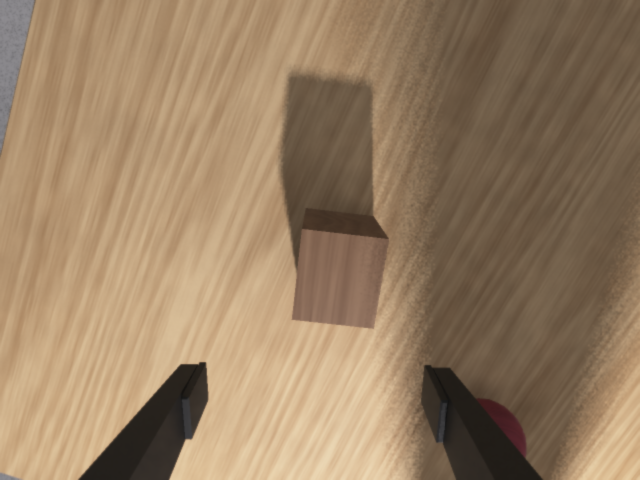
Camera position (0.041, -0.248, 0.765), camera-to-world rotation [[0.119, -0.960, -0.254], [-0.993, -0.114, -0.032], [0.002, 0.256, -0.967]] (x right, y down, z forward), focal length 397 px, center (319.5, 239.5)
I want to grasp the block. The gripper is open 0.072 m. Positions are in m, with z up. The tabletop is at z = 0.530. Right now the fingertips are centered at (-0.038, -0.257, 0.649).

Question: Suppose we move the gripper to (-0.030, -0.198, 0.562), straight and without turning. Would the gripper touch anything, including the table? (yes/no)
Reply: yes

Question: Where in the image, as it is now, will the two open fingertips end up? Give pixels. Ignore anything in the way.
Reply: (143, 259) and (277, 261)

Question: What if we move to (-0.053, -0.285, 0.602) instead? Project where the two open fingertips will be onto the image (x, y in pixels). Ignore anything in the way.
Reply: (295, 352) and (451, 354)

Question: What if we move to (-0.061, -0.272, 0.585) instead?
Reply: (270, 348) and (412, 350)

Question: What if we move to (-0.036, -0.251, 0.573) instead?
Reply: (236, 287) and (375, 289)

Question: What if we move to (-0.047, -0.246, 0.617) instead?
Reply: (203, 349) and (375, 352)
